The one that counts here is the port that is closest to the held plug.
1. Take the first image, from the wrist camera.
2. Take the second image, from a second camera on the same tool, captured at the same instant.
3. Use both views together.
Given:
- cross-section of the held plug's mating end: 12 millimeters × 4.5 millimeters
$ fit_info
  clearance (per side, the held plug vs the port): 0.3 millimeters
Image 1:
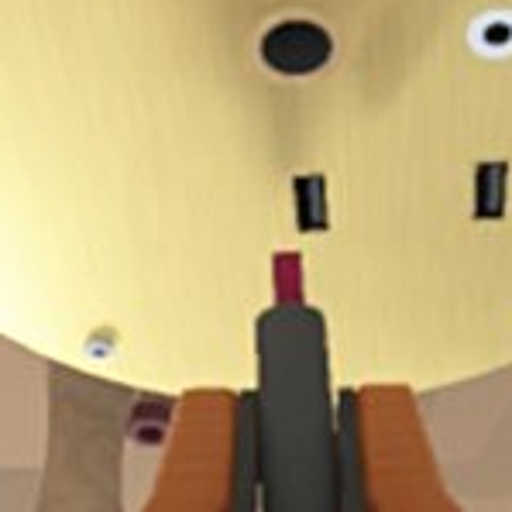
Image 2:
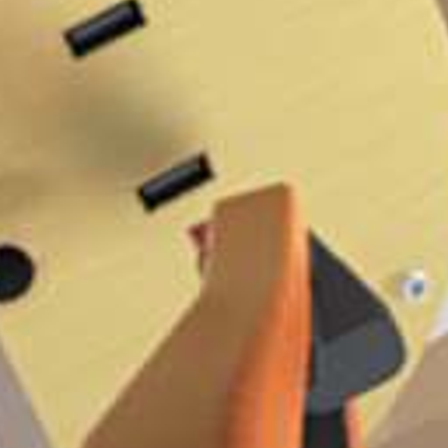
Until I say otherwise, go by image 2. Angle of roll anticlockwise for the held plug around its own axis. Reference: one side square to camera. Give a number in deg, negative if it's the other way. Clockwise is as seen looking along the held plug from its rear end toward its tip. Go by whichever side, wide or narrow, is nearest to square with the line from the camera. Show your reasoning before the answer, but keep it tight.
Across its tip, its midline runs from [190, 241] to [262, 208]
Square to the camera, that would run from [196, 251] to [256, 198]
So it's rolled about 19° clockwise
Answer: -19

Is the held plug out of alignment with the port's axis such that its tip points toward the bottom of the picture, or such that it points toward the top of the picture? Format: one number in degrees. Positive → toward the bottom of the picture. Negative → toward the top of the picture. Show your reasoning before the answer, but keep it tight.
Tip at [226, 224]
30 mm back along its center line: [295, 303]
If it were straight, that would be at [306, 301]
The difference has a component of 0.0 px toward the bottom of the picture
At about 7.08 px/mm, that's 0.0 / 7.08 = 0.0 mm
Its rear end leans asin(0.0 / 30) = 0° that way
Answer: 0

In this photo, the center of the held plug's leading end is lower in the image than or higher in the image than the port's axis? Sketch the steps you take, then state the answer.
Tip at [226, 224], port at [175, 183]
Gap along the axis ≈ 12.8 mm
Pushed straight in, it lands at [199, 197]
Its miss has a component of 17.4 px toward the bottom of the picture
Scale that way ≈ 6.0 px/mm
Offset = 17.4 / 6.0 = 2.9 mm
Answer: lower

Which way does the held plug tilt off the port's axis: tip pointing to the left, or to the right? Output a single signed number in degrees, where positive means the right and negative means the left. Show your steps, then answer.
Tip at [226, 224]
30 mm back along its center line: [295, 303]
If it were straight, that would be at [306, 301]
The difference has a component of 10.6 px to the left
At about 7.24 px/mm, that's 10.6 / 7.24 = 1.5 mm
Its rear end leans asin(1.5 / 30) = 3° that way, so its tip points to the right
Answer: +3
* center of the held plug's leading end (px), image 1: [287, 279]
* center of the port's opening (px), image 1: [310, 203]
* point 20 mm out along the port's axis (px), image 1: [316, 303]
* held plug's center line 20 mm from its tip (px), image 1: [293, 383]
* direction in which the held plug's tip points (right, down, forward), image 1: [-0.02, -0.71, 0.70]
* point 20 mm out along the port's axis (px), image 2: [218, 225]
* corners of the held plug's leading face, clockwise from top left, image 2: [185, 228], [258, 195], [267, 220], [195, 253]
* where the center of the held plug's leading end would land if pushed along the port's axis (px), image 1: [284, 217]
